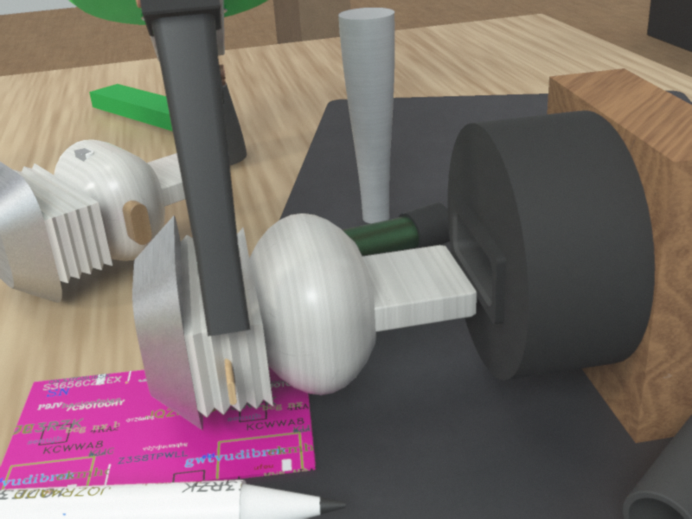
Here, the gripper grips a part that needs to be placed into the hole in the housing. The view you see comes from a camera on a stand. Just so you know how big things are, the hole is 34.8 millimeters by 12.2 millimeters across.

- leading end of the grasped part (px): (459, 278)
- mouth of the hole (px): (471, 255)
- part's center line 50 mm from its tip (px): (292, 303)
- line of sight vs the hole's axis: 75°
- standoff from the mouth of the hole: 0.6 mm
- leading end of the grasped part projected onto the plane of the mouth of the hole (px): (461, 278)
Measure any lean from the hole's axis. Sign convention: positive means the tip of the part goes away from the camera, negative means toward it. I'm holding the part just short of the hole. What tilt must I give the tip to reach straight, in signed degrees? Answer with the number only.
-2
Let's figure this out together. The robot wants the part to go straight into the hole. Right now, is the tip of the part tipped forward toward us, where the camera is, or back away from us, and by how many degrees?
Back away from us, 2 degrees.
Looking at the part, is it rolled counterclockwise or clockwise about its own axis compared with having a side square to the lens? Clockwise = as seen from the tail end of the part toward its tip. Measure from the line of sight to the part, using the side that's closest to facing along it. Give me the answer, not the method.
clockwise
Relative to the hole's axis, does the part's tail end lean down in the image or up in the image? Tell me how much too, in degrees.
down, 1°
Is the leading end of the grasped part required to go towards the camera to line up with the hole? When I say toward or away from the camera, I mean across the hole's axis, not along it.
yes
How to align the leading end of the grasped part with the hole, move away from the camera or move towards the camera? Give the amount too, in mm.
towards, 13.9 mm
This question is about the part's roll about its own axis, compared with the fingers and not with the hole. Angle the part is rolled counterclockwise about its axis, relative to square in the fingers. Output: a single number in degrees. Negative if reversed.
-29
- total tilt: 2°
